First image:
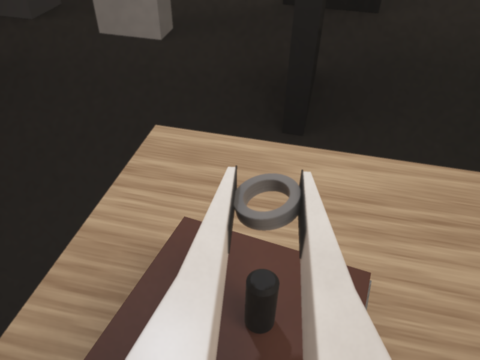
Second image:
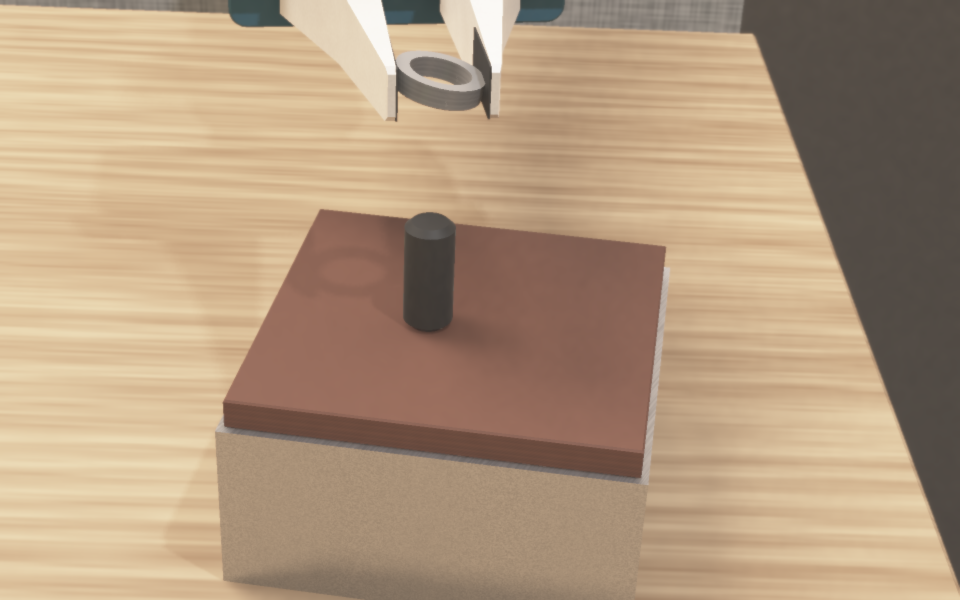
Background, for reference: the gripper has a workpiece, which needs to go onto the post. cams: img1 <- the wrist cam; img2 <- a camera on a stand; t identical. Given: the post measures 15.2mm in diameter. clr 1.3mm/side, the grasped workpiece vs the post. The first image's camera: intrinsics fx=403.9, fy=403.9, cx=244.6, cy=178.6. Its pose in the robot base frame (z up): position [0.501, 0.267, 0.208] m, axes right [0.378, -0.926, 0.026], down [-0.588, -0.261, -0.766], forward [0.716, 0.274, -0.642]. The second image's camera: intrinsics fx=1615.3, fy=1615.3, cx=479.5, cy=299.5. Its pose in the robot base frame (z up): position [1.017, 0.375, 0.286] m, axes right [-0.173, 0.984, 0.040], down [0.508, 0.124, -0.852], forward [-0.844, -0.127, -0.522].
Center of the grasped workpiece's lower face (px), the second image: x=435, y=90

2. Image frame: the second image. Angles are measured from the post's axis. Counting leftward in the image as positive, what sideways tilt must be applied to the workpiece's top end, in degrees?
12°
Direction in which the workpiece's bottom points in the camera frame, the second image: [-0.24, 0.84, 0.48]
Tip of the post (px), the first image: x=262, y=279

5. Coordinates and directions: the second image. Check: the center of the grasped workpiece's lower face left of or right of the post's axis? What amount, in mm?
Right, 0.6 mm

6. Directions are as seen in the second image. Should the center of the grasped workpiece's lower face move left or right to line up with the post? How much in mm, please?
Left, 0.6 mm

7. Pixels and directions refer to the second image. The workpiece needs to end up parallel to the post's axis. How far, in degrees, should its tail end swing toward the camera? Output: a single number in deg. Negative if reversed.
1
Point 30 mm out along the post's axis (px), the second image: x=432, y=128
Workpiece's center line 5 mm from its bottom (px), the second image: x=440, y=74
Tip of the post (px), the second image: x=430, y=221
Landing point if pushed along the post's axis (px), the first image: x=262, y=274
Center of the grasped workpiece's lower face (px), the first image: x=268, y=206
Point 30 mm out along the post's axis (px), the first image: x=267, y=234
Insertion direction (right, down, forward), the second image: [-0.04, 0.85, 0.52]
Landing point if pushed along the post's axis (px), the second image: x=432, y=225
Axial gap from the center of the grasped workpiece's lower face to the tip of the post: 42.9 mm
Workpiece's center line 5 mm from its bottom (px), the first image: x=266, y=197

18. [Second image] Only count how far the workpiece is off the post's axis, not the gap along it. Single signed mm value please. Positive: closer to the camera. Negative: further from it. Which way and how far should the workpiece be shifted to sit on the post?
-2.6

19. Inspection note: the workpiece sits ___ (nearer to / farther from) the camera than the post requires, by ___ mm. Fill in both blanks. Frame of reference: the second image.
Nearer to, 2.6 mm

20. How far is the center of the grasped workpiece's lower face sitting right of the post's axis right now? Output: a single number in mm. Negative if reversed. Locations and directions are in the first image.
-0.3

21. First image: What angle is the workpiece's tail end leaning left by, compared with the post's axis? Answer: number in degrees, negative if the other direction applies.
12
